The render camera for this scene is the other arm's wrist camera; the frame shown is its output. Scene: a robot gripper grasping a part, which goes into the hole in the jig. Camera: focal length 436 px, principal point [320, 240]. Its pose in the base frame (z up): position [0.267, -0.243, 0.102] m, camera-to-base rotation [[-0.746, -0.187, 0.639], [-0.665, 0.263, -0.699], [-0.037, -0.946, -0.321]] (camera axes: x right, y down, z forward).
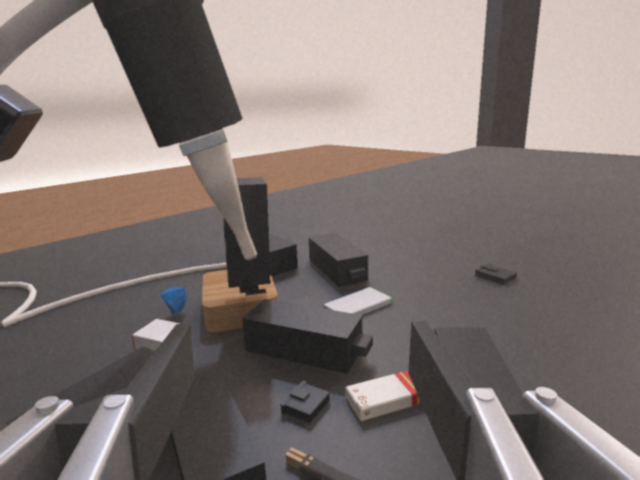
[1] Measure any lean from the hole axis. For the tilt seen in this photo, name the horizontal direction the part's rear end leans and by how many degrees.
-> Right, 2°
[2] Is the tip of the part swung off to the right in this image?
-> No.
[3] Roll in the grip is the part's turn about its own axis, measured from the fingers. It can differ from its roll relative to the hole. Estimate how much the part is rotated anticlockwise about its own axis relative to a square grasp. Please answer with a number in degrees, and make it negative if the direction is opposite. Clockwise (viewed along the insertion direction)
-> 0
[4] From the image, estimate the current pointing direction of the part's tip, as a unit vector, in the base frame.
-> [0.03, 0.03, -1.00]
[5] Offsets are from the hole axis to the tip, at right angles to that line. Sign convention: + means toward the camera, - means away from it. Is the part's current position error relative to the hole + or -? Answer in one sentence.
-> The error is +.
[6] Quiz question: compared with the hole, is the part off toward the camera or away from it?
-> Toward it
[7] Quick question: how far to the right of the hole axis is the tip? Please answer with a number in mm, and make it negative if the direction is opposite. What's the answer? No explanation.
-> -4.3
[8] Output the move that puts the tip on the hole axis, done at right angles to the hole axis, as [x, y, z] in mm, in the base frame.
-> [1.8, -6.8, 0.0]
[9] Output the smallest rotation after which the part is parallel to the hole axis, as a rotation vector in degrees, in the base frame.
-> [-2, 2, 0]
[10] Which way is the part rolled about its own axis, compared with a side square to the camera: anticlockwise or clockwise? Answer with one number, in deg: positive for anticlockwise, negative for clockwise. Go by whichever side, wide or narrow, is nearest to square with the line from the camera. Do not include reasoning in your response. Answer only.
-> 4
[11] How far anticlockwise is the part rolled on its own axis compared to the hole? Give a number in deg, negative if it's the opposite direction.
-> 0
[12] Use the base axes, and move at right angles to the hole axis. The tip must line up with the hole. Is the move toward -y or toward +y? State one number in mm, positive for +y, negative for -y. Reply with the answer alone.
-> -6.8
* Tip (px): [248, 290]
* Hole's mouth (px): [255, 292]
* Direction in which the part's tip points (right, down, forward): [0.00, 0.95, 0.32]
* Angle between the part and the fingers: 17 degrees
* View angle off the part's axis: 65 degrees
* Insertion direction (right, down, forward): [0.04, 0.95, 0.32]
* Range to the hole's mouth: 29.3 cm
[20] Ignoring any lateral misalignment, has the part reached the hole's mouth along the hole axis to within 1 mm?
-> No
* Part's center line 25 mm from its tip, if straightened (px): [245, 254]
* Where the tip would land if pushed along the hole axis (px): [249, 296]
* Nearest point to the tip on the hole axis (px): [255, 286]
